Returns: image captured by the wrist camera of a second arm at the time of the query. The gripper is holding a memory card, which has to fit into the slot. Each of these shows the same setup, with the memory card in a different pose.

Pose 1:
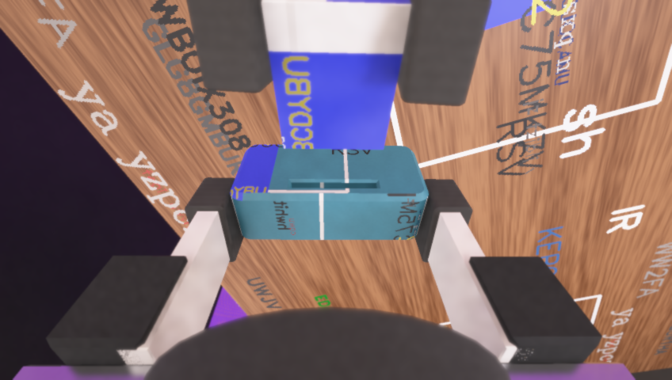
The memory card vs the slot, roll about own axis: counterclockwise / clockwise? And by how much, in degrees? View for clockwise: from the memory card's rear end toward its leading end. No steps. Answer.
0.0 degrees
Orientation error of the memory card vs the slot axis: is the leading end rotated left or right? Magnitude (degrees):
0.5 degrees left
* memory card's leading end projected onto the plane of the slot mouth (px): x=332, y=192

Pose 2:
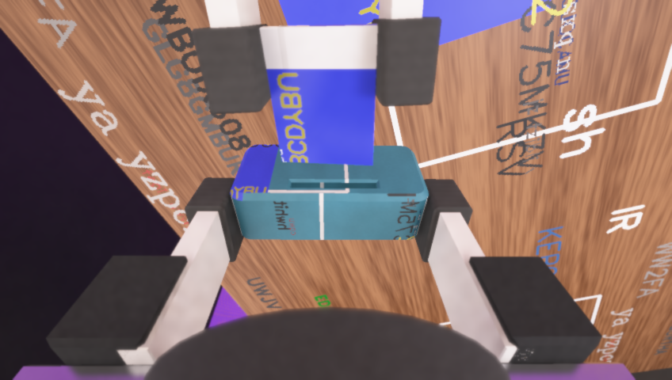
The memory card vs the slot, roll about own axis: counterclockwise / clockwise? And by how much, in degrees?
9.1 degrees clockwise
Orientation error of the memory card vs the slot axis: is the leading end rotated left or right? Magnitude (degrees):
3.4 degrees right
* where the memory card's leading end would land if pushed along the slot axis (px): x=327, y=185

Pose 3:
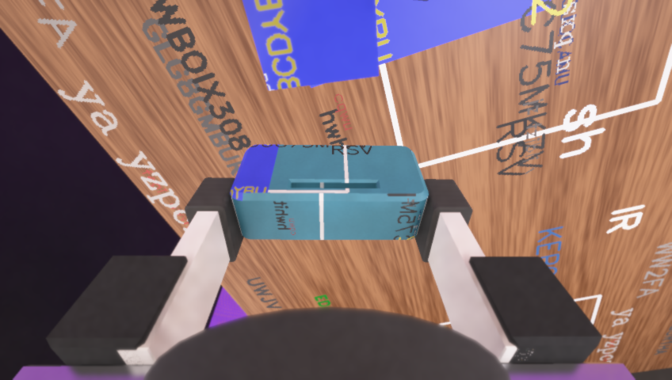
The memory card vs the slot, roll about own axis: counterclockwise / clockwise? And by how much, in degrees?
1.7 degrees clockwise
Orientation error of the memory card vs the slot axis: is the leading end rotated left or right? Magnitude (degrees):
9.0 degrees right
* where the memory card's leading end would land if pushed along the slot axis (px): x=324, y=186

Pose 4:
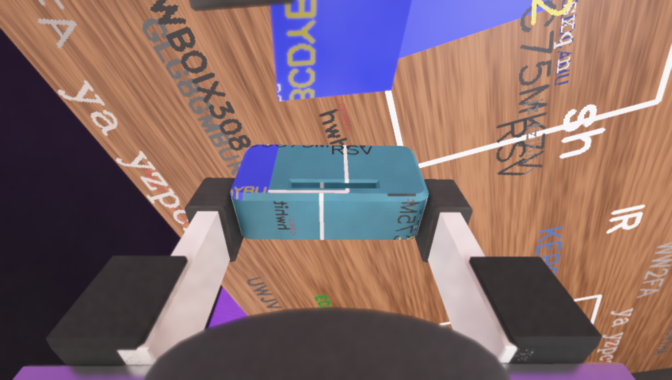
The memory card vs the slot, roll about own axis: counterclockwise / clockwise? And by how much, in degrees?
15.7 degrees counterclockwise
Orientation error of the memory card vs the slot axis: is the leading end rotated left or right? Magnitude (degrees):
3.1 degrees left
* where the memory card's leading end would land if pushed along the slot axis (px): x=334, y=197

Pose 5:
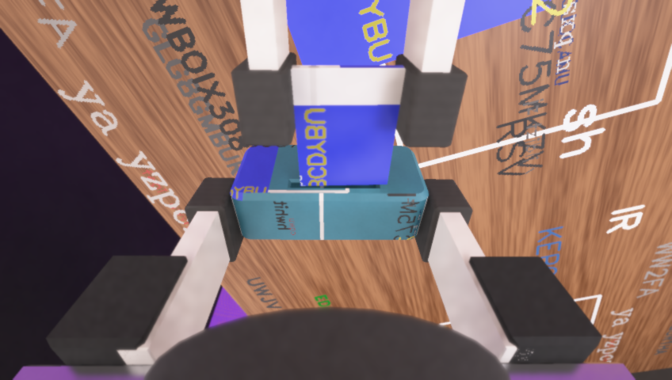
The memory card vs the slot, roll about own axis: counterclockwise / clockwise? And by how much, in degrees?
1.9 degrees counterclockwise
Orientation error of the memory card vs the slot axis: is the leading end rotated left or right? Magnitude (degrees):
0.2 degrees right
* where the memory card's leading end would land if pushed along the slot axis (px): x=343, y=185

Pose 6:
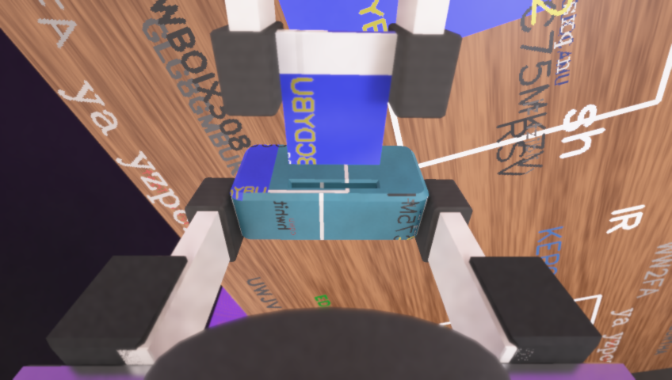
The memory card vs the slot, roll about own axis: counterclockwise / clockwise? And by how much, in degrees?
0.0 degrees
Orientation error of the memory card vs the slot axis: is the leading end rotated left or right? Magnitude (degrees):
0.0 degrees
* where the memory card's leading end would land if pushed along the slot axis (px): x=333, y=183

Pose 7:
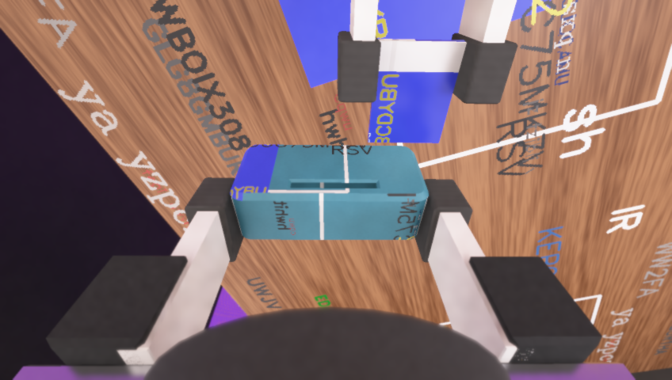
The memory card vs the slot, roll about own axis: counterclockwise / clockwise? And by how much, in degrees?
0.0 degrees
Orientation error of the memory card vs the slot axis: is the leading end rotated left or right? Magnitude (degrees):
0.0 degrees
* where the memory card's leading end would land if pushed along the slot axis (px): x=402, y=141

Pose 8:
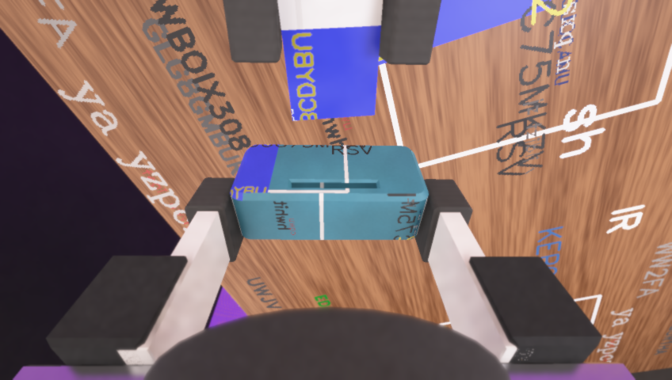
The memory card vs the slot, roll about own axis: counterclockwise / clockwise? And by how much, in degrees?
5.6 degrees counterclockwise
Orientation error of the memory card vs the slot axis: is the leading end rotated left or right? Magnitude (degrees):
2.1 degrees right
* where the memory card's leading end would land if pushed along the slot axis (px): x=333, y=153
